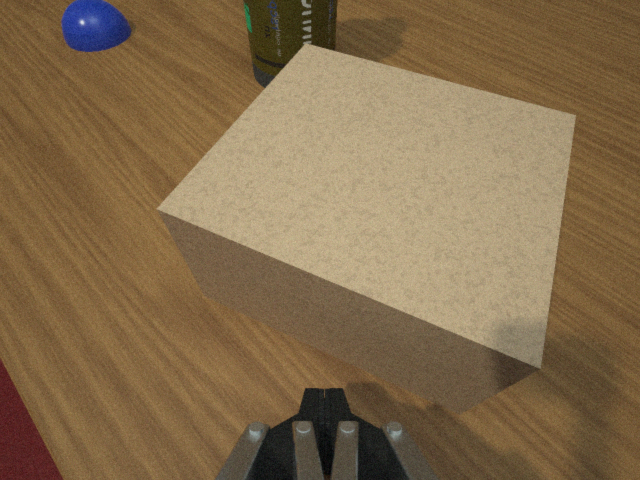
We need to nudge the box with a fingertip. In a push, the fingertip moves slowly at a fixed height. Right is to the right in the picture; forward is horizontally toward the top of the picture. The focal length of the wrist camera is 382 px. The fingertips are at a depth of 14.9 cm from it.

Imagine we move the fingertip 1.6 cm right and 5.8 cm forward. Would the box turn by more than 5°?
No.
